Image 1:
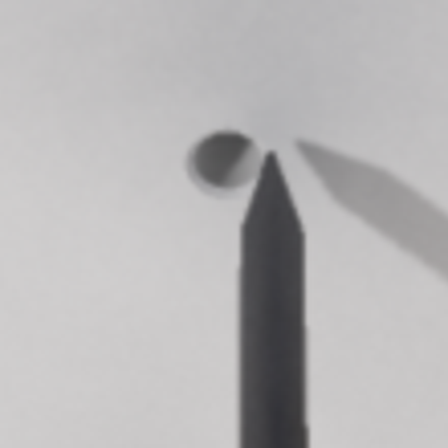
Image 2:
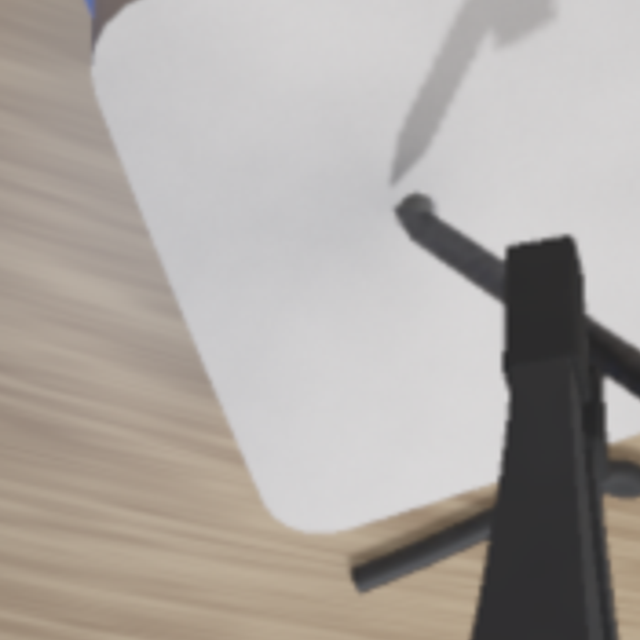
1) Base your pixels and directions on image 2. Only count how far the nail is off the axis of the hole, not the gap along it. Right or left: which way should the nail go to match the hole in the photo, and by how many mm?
Right, 2.8 mm
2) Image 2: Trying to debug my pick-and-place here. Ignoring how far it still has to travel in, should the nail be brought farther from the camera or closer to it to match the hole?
Farther
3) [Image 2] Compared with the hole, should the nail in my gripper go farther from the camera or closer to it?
It should go farther from the camera.
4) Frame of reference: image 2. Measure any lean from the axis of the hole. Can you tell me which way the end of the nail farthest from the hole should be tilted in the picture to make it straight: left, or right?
Left
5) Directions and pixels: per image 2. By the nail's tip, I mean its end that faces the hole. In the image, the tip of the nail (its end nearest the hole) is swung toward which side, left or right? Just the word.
left
